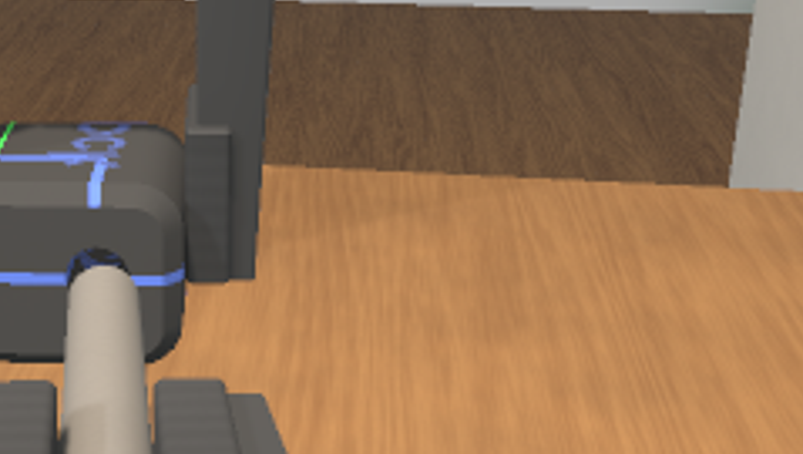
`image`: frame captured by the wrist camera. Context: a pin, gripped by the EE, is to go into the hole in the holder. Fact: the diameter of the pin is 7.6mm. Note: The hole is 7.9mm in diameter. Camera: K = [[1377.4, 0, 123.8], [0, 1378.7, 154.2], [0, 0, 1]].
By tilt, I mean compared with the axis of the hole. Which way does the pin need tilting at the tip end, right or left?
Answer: Right
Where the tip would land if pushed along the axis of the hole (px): (118, 234)
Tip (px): (104, 299)
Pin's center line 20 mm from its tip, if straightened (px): (84, 384)
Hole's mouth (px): (97, 277)
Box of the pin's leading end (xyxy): [68, 265, 139, 332]
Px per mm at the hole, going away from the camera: 7.5
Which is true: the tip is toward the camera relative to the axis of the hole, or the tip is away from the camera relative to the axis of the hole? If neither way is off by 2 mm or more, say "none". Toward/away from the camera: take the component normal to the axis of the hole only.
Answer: Toward
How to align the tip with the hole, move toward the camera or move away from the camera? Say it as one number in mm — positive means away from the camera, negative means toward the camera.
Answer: 6.1
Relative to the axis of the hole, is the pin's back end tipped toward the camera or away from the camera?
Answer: Toward
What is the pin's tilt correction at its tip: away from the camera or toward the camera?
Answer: The tip needs 6° toward the camera.
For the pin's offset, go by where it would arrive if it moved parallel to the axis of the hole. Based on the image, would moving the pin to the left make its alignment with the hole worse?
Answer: No
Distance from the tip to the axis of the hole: 6.3 mm
